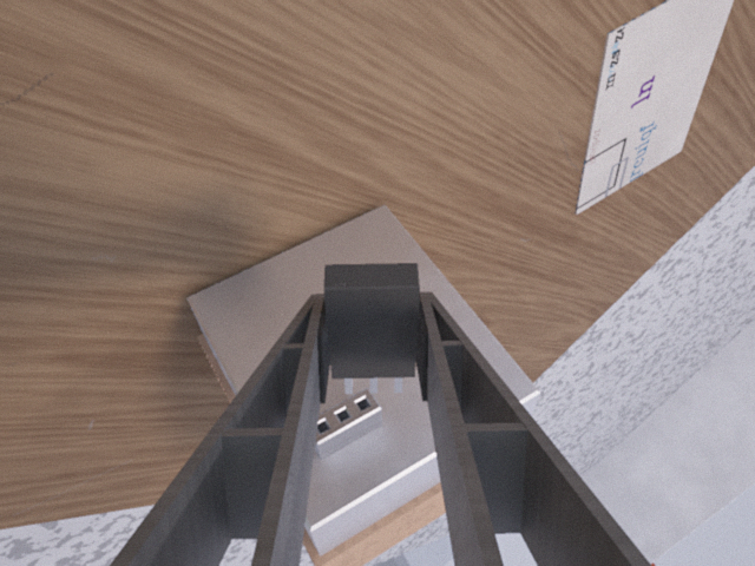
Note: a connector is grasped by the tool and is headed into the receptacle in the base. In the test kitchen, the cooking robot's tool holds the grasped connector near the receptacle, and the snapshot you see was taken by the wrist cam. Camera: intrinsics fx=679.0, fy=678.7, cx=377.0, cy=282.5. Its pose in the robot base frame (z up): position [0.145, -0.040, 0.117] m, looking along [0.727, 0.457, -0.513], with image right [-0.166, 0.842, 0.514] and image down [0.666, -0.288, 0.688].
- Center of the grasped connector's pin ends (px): (373,390)
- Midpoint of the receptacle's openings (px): (343,414)
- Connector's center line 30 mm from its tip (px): (371,291)
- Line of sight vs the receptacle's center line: 25 degrees
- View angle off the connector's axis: 35 degrees
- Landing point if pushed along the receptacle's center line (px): (375,409)
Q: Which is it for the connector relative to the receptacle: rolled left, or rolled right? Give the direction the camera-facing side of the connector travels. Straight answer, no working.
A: Left
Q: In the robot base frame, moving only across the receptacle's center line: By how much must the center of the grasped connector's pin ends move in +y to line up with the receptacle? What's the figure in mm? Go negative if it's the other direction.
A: -6
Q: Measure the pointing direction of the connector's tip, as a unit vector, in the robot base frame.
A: [0.98, 0.13, 0.11]
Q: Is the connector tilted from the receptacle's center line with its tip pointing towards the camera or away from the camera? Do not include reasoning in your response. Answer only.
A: Towards
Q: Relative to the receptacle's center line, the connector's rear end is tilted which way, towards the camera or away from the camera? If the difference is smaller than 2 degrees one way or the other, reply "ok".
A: Away
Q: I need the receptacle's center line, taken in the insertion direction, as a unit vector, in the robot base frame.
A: [0.97, 0.23, 0.00]
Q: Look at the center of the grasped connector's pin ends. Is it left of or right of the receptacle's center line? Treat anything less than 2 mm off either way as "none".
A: Right
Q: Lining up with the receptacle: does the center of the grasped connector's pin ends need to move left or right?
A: Left
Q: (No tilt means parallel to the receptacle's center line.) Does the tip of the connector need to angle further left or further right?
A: Further right
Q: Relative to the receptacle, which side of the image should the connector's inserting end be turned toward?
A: Right
